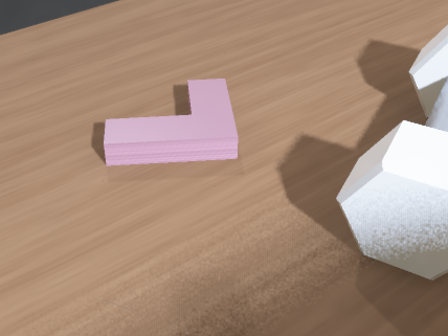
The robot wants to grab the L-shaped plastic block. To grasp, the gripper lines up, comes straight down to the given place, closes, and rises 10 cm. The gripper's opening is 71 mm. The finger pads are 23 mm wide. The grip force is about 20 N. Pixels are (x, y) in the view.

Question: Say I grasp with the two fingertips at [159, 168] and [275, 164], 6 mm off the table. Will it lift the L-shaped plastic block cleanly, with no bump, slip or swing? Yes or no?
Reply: No
